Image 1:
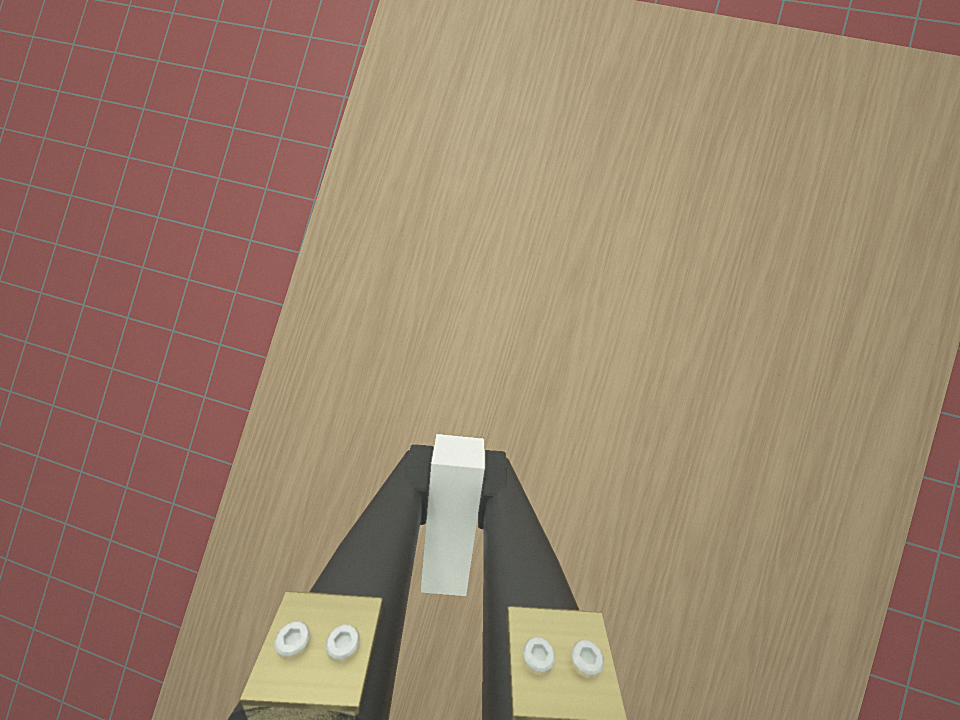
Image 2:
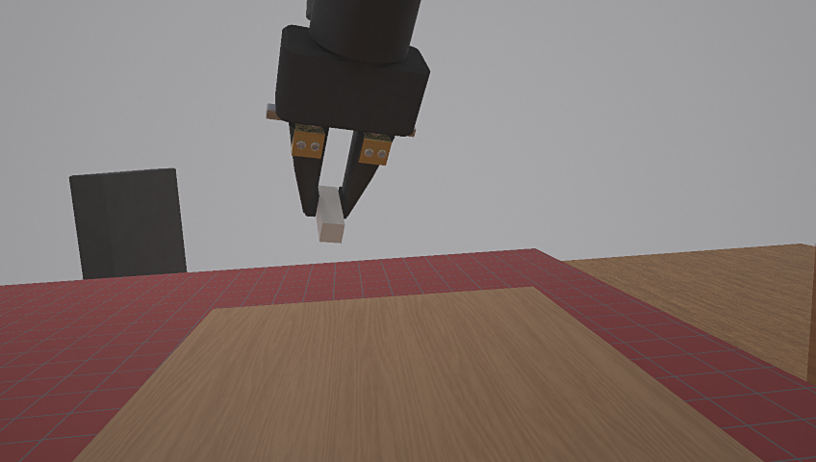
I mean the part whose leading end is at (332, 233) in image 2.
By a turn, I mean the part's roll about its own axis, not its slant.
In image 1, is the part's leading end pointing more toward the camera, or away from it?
Away
